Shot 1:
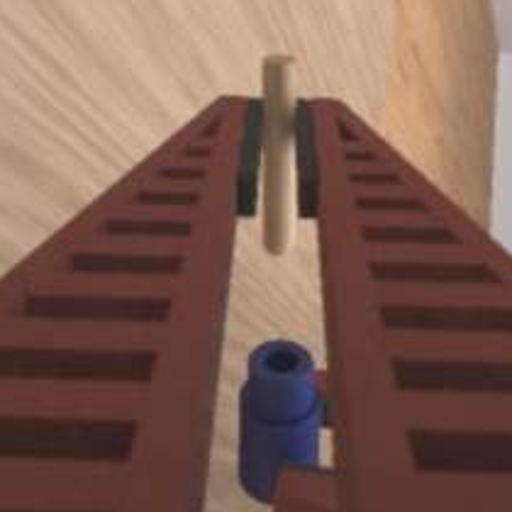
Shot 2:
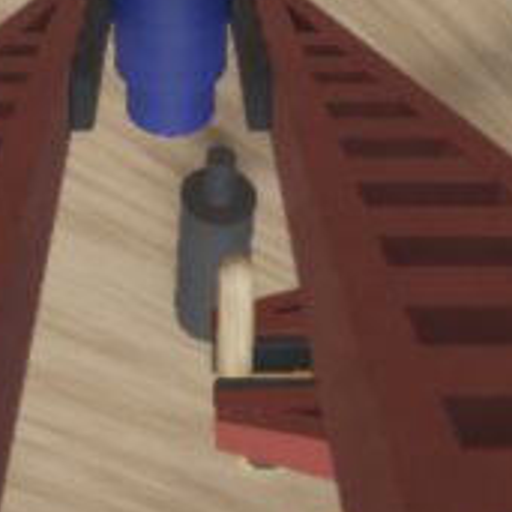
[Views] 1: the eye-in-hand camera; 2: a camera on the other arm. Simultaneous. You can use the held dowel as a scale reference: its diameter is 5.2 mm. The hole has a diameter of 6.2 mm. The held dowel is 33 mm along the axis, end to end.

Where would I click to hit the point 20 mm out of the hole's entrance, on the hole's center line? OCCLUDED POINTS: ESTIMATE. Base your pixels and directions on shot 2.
[170, 228]

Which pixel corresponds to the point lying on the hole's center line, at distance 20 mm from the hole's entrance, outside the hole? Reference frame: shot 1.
[283, 259]

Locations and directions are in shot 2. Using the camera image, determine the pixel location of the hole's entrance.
[170, 110]

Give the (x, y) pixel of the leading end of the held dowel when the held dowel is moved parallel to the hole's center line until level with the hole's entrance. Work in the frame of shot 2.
[241, 105]

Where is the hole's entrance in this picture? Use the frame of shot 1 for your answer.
[280, 359]

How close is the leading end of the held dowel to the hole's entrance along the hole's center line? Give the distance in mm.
26.6 mm

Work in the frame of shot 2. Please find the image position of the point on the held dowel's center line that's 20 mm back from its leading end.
[234, 362]

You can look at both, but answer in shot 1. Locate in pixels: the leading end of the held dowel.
[278, 253]

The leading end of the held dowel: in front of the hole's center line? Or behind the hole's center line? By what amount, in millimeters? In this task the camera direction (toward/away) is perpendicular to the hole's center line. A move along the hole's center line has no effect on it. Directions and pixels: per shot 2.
behind, 1.4 mm

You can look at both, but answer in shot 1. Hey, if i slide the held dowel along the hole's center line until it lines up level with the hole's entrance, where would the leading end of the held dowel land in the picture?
[274, 397]

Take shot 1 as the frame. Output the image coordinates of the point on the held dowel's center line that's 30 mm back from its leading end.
[279, 76]

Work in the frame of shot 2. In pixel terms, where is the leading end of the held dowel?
[237, 260]

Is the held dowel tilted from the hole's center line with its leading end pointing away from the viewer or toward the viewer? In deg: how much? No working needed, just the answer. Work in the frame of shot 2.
toward, 0.9 degrees

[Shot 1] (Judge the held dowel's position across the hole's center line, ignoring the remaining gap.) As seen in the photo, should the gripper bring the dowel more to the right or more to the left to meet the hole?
It should bring it more to the right.
